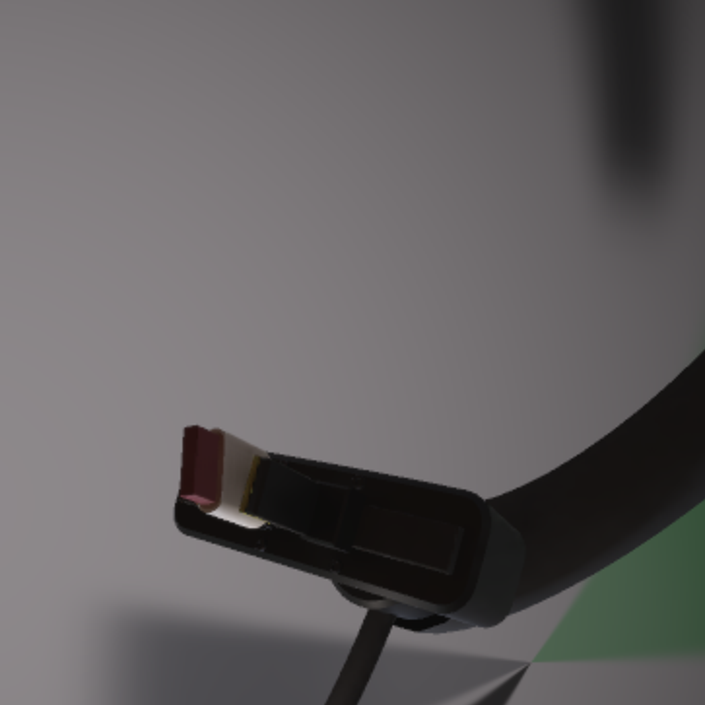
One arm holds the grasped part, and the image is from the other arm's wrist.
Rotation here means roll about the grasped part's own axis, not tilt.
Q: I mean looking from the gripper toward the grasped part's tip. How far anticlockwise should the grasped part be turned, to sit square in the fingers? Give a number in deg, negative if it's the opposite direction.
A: 16
